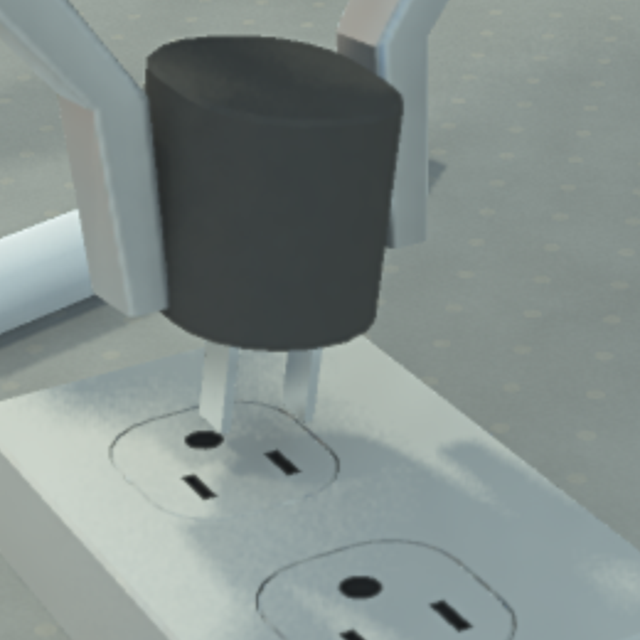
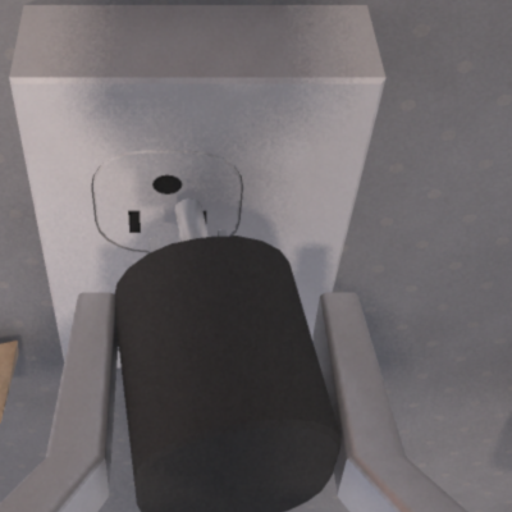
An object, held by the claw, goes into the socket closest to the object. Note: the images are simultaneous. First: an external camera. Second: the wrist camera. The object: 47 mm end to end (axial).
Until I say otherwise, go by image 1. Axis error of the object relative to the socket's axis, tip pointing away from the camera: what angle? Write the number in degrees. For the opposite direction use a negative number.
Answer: -4

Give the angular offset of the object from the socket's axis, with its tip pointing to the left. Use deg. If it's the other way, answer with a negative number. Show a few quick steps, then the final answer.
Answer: Tip at [238, 403]
30 mm back along its center line: [261, 197]
If it were straight, that would be at [231, 202]
The difference has a component of 30.1 px to the right
At about 7.65 px/mm, that's 30.1 / 7.65 = 3.9 mm
Its tail end leans asin(3.9 / 30) = 7° that way, so its tip points to the left
=> 7

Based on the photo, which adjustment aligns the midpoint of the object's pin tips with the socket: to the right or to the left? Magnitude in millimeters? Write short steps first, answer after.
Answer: Tip at [238, 403], socket at [223, 458]
Gap along the axis ≈ 6.5 mm
Pushed straight in, it lands at [240, 445]
Its miss has a component of 17.0 px to the right
Scale that way ≈ 7.29 px/mm
Offset = 17.0 / 7.29 = 2.3 mm
=> 2.3 mm left

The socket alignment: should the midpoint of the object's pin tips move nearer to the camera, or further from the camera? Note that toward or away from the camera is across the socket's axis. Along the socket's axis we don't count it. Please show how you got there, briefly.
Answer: Image 1: tip at [238, 403], socket at [223, 458]
Image 2: tip at [187, 225], socket at [167, 205]
Let g be the gap along the axis, d the offset away from image 1's camera, and s the offset to the right in image 1
s ≈ 2.3 mm
In image 1 it looks 7.4 mm out along the axis: 0.87 g + 0.5 d = 7.4
In image 2 it looks 3.7 mm out along the axis: 0.78 g - 0.57 d + 0.27 s = 3.7
Solving: g = 6.5 mm, d = 3.5 mm
=> Nearer
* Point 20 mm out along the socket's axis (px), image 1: [218, 327]
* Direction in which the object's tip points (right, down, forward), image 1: [-0.09, 0.90, 0.43]
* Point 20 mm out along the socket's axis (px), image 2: [166, 295]
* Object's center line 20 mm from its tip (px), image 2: [206, 321]
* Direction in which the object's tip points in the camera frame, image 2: [-0.15, -0.72, 0.67]
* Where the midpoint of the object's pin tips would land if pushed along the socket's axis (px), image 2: [186, 198]

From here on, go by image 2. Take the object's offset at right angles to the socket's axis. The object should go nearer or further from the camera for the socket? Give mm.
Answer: Further, 2.1 mm.

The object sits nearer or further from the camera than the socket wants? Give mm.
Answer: Nearer, 2.1 mm.
